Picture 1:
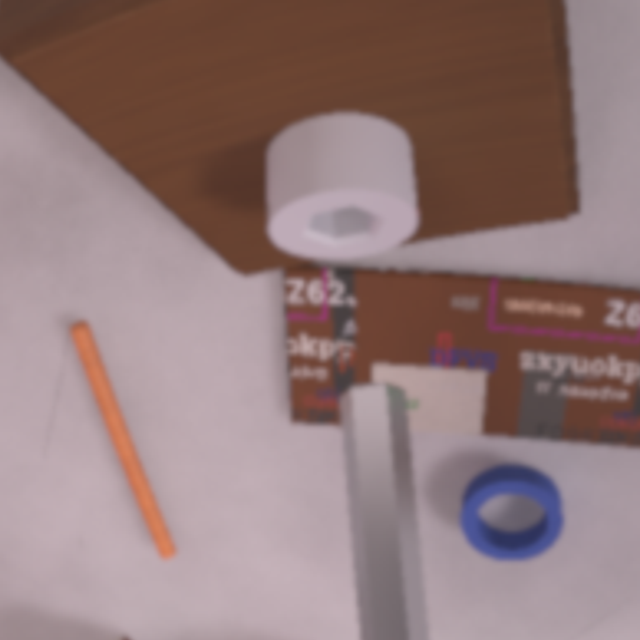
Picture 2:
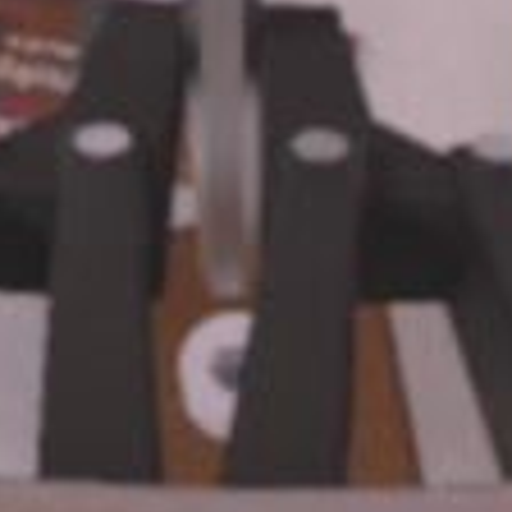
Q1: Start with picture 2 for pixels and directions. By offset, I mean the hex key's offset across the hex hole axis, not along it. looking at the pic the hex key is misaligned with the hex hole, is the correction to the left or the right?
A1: to the right

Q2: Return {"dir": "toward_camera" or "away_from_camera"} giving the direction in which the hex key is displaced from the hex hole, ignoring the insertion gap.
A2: {"dir": "away_from_camera"}
